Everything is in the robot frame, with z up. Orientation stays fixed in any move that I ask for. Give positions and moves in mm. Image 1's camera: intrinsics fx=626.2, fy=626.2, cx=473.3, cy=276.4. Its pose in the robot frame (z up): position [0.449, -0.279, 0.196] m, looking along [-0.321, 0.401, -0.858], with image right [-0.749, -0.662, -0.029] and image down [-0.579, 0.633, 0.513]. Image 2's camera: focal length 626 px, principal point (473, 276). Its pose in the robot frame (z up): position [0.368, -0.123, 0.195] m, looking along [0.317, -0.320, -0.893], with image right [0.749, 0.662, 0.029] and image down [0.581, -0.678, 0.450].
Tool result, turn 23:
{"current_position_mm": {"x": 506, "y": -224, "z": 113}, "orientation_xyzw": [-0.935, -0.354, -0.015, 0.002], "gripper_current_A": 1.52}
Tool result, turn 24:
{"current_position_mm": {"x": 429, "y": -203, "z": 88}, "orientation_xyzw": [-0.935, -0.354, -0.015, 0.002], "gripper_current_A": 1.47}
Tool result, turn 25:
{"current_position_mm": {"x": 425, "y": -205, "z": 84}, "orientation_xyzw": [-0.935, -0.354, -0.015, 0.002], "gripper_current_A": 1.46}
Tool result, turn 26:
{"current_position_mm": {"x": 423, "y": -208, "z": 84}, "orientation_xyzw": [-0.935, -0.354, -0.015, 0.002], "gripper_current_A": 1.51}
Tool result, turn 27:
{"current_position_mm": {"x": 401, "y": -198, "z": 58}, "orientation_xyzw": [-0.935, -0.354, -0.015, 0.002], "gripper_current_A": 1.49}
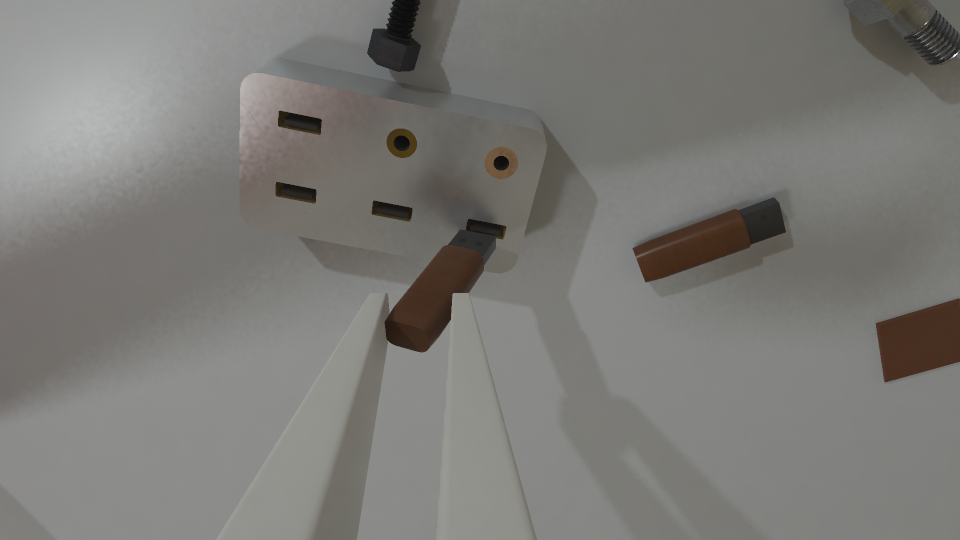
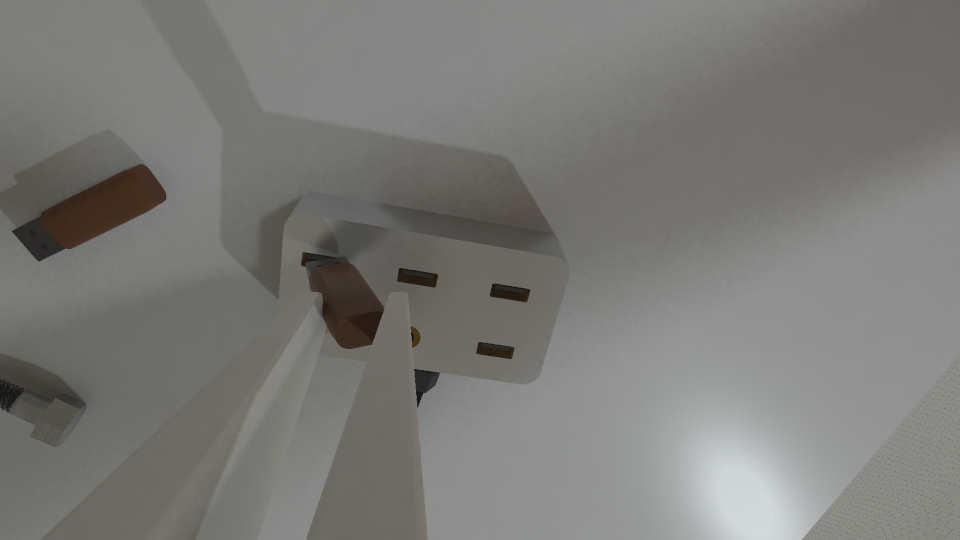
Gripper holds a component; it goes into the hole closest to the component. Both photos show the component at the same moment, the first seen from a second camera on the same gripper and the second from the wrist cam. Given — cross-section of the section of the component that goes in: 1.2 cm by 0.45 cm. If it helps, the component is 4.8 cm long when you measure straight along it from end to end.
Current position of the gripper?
{"x": 401, "y": -198, "z": 58}

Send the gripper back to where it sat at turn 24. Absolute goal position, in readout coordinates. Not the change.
{"x": 429, "y": -203, "z": 88}

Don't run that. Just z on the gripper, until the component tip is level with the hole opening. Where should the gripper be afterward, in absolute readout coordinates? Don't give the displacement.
{"x": 401, "y": -198, "z": 53}
